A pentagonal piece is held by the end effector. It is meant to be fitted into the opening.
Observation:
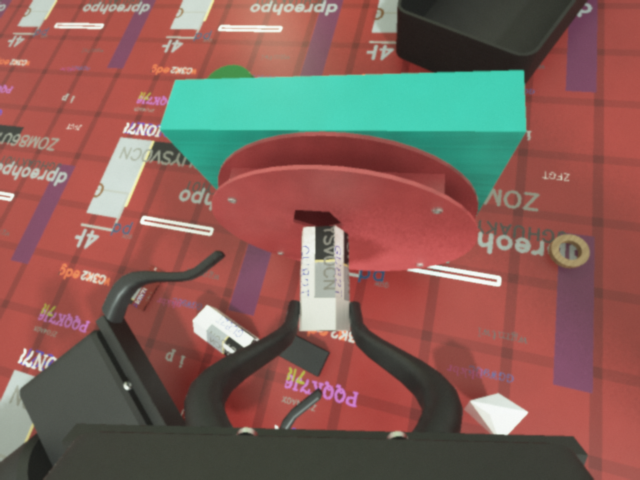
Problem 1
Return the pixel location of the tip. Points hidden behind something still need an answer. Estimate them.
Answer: (323, 233)
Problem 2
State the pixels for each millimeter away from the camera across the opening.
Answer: 0.8
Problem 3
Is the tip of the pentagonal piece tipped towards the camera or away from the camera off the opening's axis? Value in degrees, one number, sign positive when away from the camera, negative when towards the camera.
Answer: -2
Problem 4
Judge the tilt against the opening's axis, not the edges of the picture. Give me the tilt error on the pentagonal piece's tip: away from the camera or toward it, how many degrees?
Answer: Toward the camera, 2°
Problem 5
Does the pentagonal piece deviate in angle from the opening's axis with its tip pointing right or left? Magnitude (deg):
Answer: 8° left
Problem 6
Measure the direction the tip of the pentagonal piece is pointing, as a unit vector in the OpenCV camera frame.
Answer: [0.01, -0.97, 0.26]
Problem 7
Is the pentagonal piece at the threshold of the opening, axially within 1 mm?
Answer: no
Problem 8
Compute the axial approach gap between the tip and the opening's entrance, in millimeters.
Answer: 7.1
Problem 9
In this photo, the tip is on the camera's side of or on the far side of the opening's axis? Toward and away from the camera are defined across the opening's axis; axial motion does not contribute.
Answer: camera's side
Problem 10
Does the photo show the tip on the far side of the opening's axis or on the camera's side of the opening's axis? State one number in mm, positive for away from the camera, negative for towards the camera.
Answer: -3.2
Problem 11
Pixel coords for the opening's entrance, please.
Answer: (316, 220)
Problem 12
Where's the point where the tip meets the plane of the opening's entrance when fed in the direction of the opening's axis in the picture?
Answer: (325, 219)
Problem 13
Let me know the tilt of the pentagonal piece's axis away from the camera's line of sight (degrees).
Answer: 72
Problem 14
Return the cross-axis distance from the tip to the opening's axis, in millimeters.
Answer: 5.2
